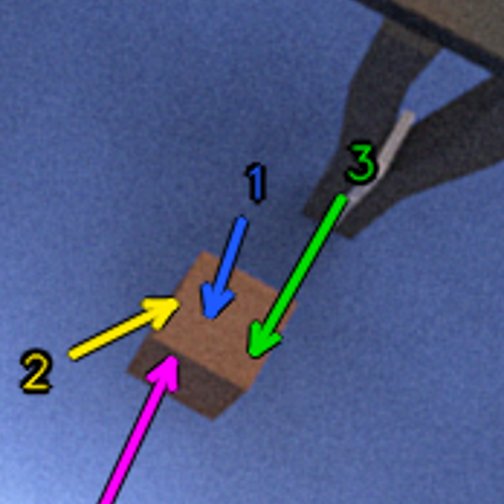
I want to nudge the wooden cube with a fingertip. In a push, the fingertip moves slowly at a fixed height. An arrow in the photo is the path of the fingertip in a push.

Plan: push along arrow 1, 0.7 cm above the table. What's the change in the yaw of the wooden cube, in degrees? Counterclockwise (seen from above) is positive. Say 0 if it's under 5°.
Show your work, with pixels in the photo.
The push goes from [242, 221] to [210, 312].
In the photo, it goes mostly down.
The center of mass is at [208, 338]. Projected to the push's height, it's at [199, 347].
The push's line passes through the center of mass.
Pushing down, through the center of mass, slides it with almost no turn.
Answer: 0
